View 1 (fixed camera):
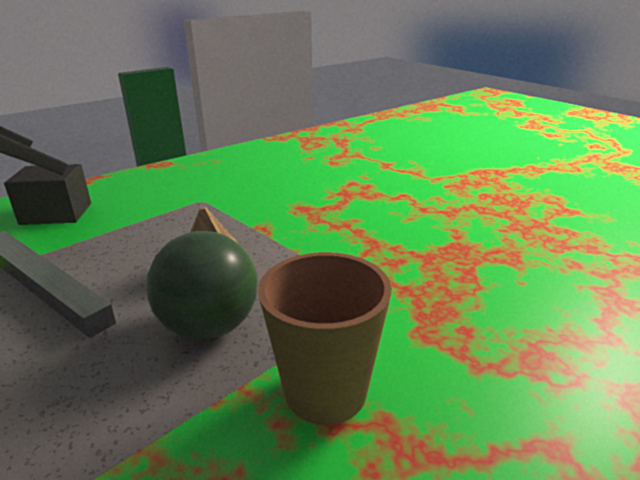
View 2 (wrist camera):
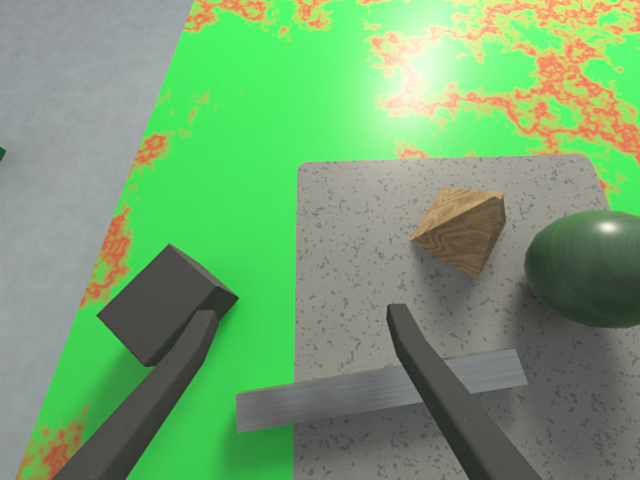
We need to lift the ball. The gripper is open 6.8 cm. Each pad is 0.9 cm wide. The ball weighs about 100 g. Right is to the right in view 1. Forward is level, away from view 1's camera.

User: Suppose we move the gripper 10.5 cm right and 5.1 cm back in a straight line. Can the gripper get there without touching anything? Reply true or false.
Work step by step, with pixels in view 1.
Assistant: Path of the gripper's tip: (45, 156) to (162, 180)
Height above the table: 8.4 cm to 8.4 cm
Nothing is in the way.
Answer: true
